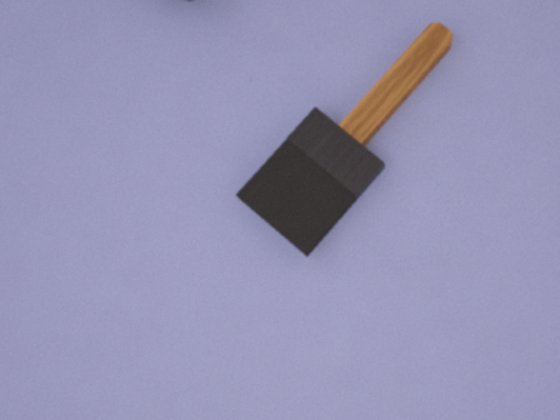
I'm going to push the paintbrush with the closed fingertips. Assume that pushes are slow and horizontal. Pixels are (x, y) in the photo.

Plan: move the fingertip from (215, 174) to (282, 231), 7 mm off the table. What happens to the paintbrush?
It slides, and turns counterclockwise by about 25° (seen from above).
